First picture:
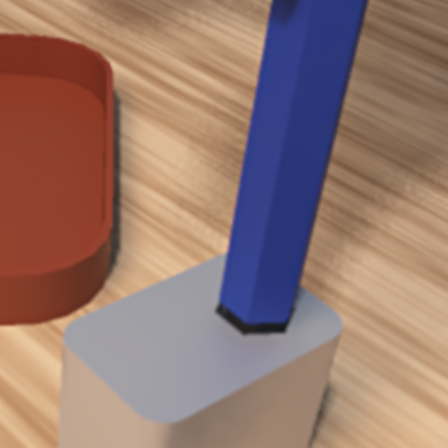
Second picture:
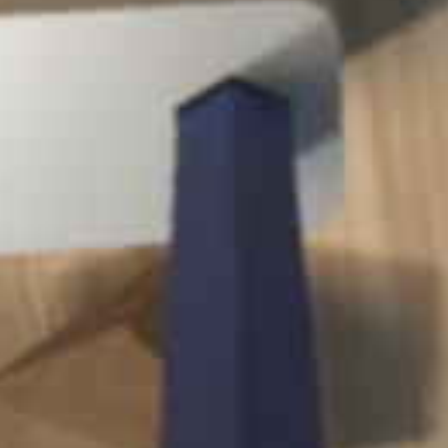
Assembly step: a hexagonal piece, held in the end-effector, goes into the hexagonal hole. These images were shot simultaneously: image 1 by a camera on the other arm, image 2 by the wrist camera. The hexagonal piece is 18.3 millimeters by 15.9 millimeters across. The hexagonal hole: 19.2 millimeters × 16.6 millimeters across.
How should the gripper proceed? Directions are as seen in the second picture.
It's lined up and straight, so push it straight in.
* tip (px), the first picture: [257, 301]
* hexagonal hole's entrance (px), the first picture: [255, 310]
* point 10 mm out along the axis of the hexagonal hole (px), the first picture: [262, 275]
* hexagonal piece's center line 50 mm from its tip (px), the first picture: [298, 103]
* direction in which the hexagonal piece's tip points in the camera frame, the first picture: [-0.05, 0.77, 0.64]
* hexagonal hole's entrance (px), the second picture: [234, 134]
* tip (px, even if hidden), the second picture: [235, 143]
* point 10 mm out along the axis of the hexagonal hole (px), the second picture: [235, 168]
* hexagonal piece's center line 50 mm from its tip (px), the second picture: [240, 356]
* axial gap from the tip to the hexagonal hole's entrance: 2.7 mm
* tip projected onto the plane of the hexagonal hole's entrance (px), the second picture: [234, 134]
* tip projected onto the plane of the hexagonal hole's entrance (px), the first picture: [255, 310]
